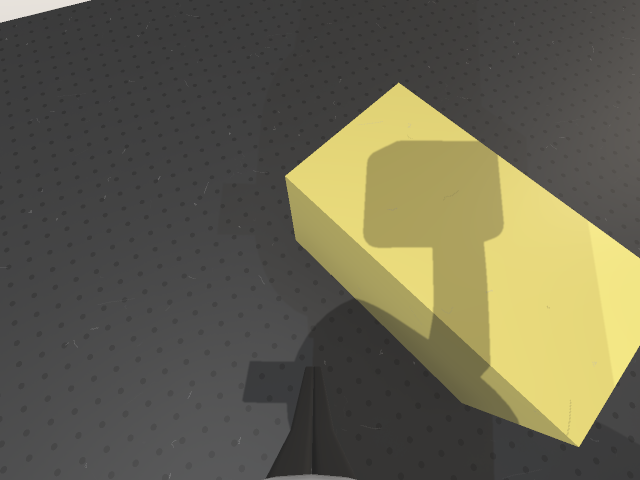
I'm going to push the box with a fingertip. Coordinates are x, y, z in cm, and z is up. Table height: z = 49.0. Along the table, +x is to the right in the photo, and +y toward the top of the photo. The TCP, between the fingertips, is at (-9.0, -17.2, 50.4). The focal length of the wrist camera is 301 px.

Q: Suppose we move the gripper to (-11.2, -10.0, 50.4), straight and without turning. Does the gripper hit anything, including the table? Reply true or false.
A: false

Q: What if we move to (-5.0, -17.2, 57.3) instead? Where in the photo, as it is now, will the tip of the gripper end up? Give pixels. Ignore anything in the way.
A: (472, 391)

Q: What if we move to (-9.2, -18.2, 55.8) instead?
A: (304, 422)
